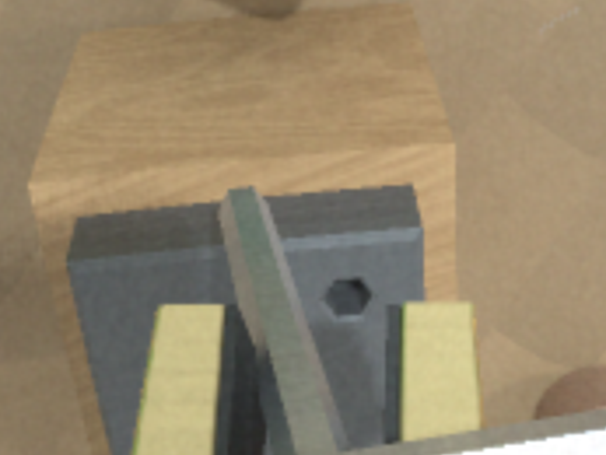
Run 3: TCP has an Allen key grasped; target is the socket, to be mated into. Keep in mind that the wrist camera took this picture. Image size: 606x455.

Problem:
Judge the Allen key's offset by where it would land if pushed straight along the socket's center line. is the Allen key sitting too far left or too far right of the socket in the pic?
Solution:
too far left
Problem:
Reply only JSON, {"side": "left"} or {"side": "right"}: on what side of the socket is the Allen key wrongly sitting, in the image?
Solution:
{"side": "left"}
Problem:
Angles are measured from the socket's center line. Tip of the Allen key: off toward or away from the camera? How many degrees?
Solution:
Away, 9°
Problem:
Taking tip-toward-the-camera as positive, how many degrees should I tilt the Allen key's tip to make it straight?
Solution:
9 degrees
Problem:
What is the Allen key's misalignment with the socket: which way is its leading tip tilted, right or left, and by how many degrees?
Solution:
Left, 6 degrees
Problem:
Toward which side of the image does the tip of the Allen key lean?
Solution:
Left
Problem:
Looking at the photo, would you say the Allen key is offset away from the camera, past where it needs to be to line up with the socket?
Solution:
No
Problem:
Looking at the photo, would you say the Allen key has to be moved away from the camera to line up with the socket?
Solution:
Yes
